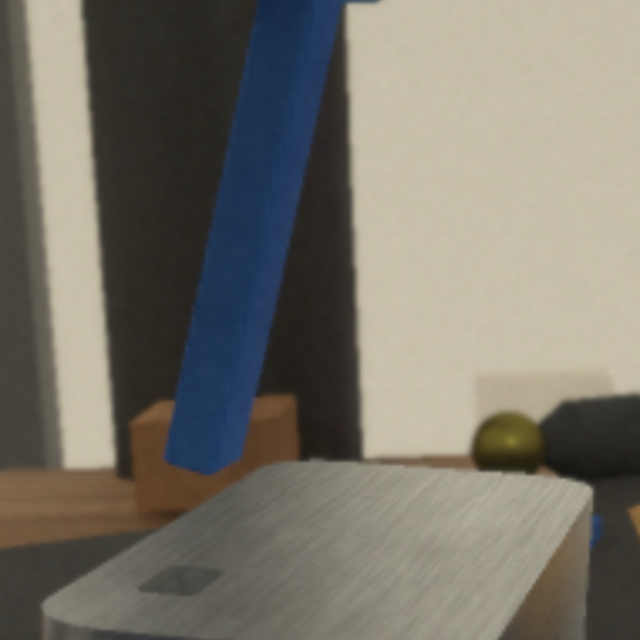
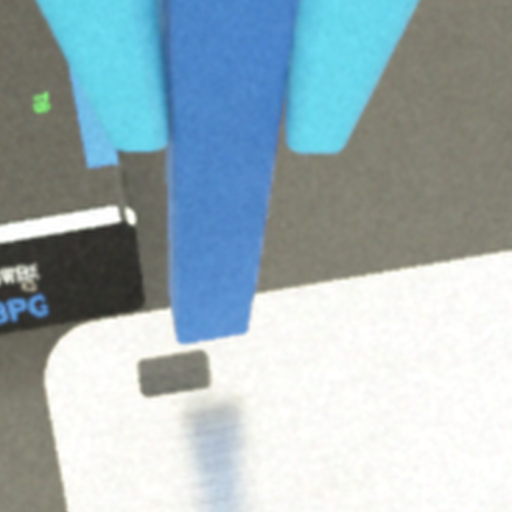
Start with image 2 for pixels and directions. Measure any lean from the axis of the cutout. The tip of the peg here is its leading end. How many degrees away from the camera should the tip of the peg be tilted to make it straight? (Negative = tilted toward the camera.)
-11.4°
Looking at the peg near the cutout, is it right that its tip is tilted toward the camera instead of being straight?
No
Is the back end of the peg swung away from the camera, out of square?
No
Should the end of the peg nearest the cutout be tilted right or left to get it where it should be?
right
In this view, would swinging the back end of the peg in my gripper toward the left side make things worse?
No
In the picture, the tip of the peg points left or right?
left
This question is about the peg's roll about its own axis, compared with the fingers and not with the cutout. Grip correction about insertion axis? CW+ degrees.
+10.4°
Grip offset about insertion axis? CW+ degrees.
-10.4°
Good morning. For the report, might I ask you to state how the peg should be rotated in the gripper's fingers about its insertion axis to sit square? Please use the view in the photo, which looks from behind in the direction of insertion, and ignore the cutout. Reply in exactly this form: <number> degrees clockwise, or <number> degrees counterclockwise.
10.4 degrees clockwise
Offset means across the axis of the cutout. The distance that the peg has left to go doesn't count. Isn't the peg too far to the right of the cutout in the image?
Yes
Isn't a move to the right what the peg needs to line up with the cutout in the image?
No
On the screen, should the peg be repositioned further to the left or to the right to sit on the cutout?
It should be repositioned further to the left.
